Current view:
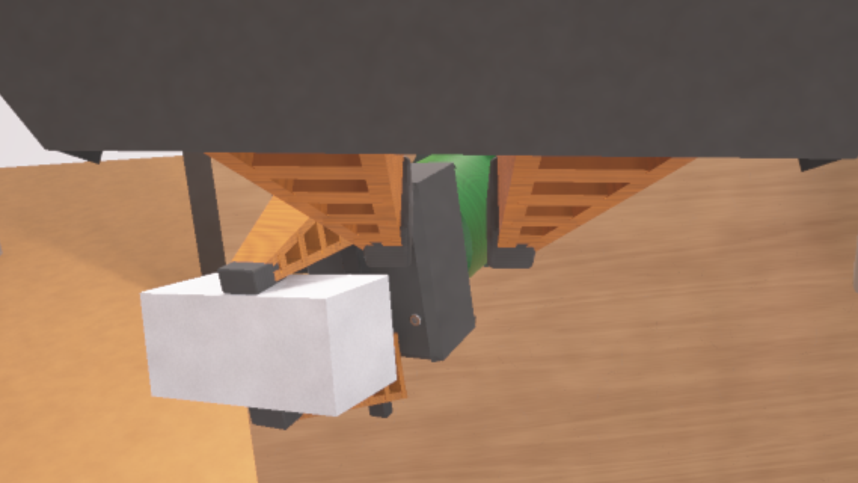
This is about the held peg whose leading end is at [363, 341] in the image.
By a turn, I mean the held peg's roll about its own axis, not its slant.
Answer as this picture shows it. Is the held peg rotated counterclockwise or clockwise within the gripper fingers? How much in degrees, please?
clockwise, 11°
